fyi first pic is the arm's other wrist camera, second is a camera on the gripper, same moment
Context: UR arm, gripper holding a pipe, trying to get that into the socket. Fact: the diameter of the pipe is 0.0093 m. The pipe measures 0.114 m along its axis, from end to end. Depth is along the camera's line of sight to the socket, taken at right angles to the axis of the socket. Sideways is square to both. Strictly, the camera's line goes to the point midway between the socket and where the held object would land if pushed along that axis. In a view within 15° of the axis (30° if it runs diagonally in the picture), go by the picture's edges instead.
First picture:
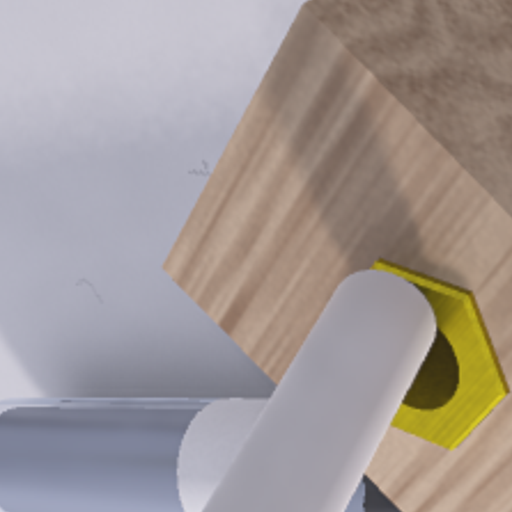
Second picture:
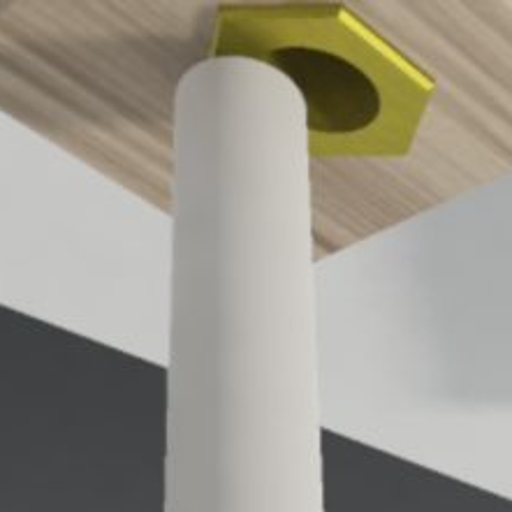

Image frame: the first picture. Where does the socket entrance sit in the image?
x=412, y=361

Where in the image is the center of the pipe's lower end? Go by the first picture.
x=383, y=317

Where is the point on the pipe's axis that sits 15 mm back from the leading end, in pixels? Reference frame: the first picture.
x=319, y=431

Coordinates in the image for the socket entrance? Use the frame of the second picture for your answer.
x=317, y=91

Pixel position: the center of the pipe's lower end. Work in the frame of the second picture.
x=241, y=107

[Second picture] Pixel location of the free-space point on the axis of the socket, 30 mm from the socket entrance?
x=254, y=422

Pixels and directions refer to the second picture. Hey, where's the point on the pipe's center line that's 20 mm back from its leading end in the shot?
x=243, y=293

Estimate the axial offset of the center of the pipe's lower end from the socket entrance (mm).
2

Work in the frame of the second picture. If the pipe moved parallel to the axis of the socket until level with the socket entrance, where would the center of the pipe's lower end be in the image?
x=246, y=83

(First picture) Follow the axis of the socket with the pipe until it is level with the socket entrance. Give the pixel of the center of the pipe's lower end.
x=398, y=305

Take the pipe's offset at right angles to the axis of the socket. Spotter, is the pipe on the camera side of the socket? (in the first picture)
Yes

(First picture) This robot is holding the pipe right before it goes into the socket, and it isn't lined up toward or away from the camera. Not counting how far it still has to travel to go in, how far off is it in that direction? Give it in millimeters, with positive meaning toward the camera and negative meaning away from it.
+3 mm

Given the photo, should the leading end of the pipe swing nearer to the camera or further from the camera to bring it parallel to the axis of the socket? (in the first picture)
nearer

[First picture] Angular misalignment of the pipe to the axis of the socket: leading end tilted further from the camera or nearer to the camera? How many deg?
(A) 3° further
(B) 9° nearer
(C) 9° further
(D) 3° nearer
A

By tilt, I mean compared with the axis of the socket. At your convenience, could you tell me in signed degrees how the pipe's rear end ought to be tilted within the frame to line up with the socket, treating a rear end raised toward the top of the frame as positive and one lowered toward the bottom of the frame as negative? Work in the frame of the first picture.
+15°

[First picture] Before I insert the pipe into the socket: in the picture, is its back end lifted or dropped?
Dropped

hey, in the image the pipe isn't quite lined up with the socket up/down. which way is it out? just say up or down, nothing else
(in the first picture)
up

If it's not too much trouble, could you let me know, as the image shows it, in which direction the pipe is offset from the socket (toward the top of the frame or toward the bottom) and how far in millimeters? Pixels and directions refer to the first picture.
Toward the top of the frame, 4 mm

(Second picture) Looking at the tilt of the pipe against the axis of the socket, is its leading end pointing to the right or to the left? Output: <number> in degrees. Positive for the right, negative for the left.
-8

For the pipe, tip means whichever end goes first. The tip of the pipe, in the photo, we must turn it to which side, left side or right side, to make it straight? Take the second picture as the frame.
right
